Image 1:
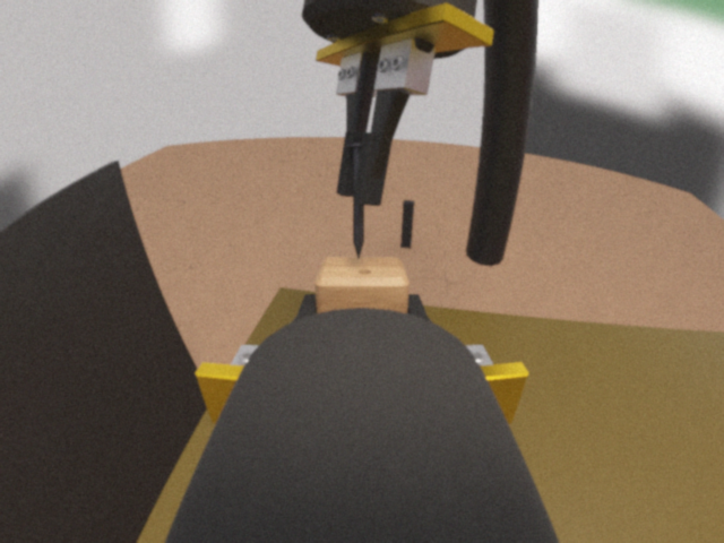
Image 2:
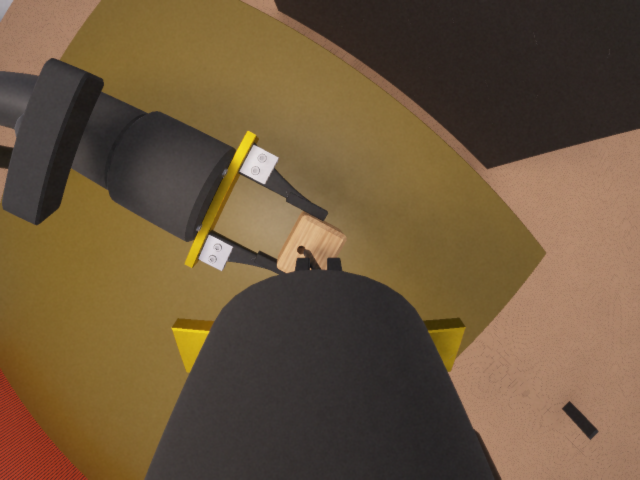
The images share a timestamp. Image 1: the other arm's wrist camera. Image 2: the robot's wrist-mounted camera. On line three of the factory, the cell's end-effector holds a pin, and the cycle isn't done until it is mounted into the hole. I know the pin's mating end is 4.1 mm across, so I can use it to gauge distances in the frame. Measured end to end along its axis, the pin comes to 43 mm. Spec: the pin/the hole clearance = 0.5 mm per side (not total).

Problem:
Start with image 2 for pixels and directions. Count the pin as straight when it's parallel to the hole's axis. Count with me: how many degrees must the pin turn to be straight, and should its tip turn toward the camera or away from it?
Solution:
5 degrees, away from the camera.
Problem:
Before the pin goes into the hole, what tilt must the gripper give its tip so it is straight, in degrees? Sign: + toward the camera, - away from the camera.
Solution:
-5°
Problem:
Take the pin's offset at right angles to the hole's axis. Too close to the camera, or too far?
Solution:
Too close.
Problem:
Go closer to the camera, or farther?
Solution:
Farther.
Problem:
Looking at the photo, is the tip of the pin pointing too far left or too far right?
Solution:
It's pointing too far left.
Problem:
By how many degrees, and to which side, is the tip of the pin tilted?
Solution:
6° to the left
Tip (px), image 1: [358, 258]
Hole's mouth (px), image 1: [364, 271]
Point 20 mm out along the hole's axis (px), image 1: [364, 220]
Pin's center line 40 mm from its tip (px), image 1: [358, 151]
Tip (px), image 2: [305, 249]
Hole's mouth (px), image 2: [301, 250]
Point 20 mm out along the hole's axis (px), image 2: [303, 260]
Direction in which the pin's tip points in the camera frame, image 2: [-0.22, -0.29, 0.93]
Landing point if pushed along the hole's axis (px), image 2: [304, 247]
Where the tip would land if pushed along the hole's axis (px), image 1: [358, 271]
